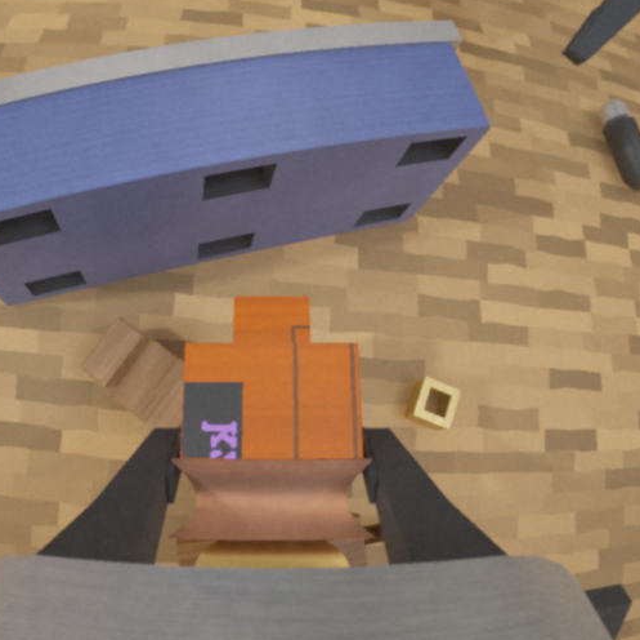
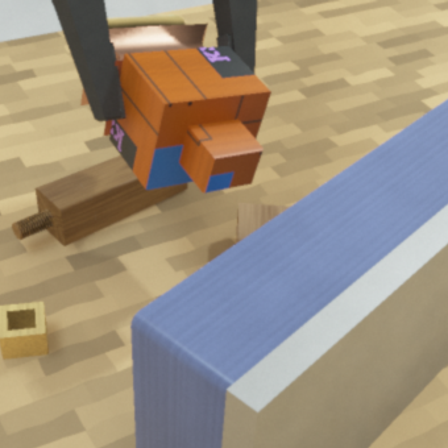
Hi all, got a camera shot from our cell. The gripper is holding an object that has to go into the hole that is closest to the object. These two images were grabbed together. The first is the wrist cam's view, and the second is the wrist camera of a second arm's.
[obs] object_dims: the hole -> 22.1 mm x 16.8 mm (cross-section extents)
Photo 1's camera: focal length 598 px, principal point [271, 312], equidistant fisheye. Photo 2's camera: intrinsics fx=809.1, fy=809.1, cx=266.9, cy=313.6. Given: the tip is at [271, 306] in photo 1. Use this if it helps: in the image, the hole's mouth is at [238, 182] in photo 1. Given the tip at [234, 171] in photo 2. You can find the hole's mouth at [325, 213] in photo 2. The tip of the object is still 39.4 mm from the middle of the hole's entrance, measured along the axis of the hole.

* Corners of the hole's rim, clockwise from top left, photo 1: [204, 176], [277, 162], [269, 188], [202, 200]
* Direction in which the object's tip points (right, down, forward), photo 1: [0.00, -0.93, 0.38]
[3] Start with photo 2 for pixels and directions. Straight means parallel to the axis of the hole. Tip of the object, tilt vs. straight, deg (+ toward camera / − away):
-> 8°
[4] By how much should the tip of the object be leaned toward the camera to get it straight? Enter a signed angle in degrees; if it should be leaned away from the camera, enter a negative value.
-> -8°
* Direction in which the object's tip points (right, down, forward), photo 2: [0.54, 0.71, -0.46]
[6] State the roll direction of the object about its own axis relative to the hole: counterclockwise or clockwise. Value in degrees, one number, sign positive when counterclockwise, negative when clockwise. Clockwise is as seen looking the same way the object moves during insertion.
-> 7
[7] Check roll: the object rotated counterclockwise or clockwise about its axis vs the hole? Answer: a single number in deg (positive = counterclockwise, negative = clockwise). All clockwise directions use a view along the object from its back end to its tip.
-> 7
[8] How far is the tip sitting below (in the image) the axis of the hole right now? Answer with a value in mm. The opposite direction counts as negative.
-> 3.0
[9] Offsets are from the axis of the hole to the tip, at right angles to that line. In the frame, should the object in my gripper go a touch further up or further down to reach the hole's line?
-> up
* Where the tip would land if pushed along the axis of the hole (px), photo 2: [323, 223]
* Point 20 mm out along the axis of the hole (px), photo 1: [255, 241]
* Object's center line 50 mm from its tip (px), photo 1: [271, 478]
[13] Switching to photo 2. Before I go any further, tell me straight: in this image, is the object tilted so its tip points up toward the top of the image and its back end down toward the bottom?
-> No
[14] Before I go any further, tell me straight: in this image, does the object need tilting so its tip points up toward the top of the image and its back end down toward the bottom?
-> Yes
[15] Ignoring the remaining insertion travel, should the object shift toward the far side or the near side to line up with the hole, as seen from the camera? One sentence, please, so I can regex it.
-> It should shift toward the near side.
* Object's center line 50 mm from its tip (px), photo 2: [165, 88]
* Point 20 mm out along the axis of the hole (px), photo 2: [278, 186]
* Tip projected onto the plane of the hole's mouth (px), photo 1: [238, 187]
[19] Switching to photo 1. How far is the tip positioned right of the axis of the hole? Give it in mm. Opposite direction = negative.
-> -0.5
